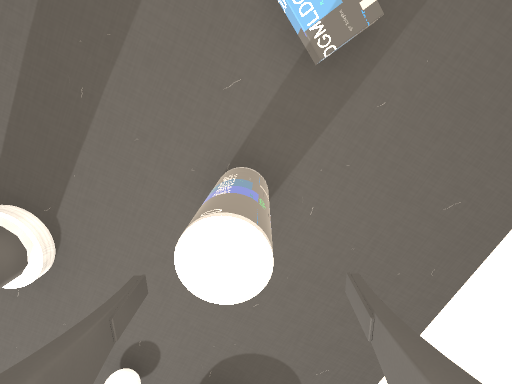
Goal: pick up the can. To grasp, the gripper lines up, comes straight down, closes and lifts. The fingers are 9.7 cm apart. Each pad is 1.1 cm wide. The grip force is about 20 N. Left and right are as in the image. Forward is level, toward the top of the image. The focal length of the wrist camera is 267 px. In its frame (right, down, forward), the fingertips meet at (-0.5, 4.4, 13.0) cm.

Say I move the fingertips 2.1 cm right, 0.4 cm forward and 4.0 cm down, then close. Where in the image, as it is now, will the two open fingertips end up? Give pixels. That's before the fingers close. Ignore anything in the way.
(205, 240) and (361, 238)

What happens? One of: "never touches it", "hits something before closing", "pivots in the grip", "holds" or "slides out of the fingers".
hits something before closing

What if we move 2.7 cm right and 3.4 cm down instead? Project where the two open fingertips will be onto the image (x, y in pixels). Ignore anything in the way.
(213, 251) and (373, 249)

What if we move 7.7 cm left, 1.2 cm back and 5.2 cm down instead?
(70, 251) and (208, 250)

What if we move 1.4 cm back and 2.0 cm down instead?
(164, 283) and (332, 281)

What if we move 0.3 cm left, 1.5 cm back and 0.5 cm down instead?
(149, 302) and (334, 301)
